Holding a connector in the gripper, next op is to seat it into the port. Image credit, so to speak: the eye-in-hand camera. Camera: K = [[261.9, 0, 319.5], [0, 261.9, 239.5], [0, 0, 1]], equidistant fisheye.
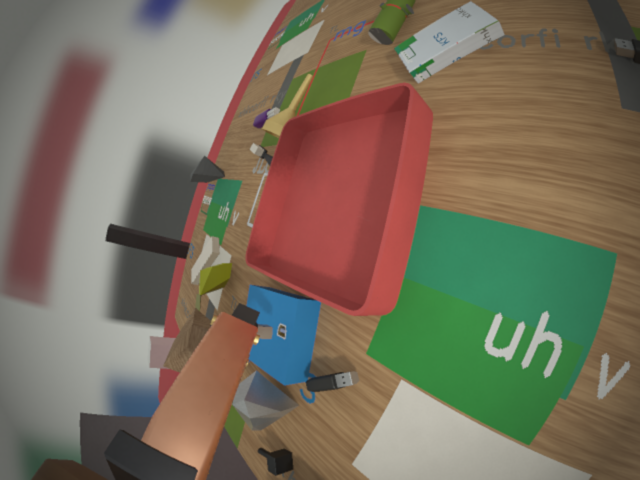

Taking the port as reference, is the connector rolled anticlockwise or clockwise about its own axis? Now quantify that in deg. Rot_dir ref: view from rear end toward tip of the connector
Hard to tell from this view: somewhere between 22 deg clockwise and 13 deg anticlockwise. I'd look again from closer, or from another side.

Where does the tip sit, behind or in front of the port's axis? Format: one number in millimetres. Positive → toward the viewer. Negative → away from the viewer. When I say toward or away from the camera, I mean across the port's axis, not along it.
8.3

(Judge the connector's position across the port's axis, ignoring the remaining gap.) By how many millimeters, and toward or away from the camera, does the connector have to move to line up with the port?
8.3 mm away from the camera.

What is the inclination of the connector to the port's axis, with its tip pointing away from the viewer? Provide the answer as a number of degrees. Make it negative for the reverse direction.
2
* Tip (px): [269, 331]
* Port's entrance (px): [281, 330]
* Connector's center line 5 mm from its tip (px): [262, 331]
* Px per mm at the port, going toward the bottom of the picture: 1.4
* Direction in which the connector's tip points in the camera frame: [0.69, 0.24, 0.68]
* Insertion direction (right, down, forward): [0.72, 0.21, 0.66]
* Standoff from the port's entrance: 15.9 mm
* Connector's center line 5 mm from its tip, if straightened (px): [262, 331]
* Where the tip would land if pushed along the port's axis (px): [289, 331]
